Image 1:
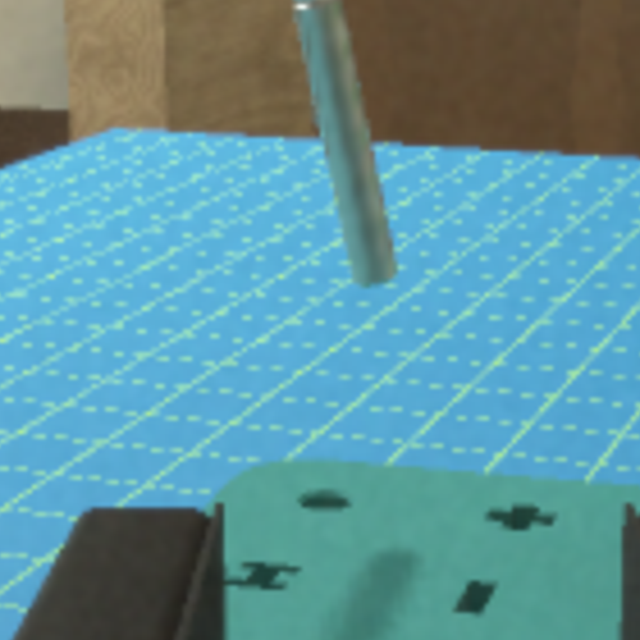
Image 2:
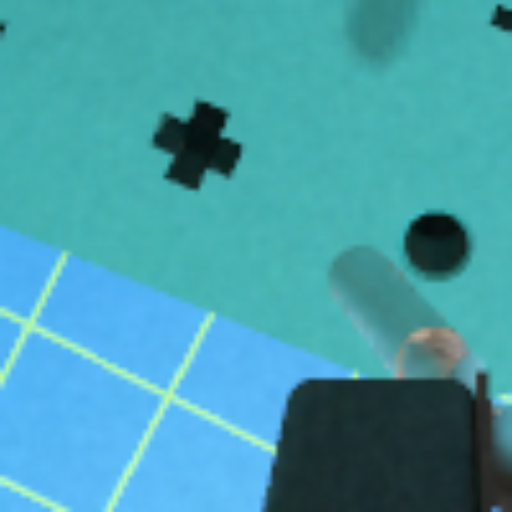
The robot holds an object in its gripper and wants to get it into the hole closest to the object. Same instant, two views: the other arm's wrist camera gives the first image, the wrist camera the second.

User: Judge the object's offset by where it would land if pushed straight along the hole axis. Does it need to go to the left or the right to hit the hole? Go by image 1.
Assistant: left

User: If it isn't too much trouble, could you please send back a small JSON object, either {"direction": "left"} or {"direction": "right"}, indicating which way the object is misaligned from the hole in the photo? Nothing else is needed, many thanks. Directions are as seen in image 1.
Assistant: {"direction": "right"}

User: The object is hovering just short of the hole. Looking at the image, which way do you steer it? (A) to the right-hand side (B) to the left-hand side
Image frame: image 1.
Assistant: B

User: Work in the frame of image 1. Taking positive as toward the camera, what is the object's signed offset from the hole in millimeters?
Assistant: +1.8 mm

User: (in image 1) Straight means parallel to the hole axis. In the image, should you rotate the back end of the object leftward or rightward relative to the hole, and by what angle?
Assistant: Rightward, 11°

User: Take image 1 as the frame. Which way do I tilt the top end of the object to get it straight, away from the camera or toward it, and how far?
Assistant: Away from the camera, 2 degrees

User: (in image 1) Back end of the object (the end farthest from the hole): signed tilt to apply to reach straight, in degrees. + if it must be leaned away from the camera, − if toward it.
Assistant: 2°

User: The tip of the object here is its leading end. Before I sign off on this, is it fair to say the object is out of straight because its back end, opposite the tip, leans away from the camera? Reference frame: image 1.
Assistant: No
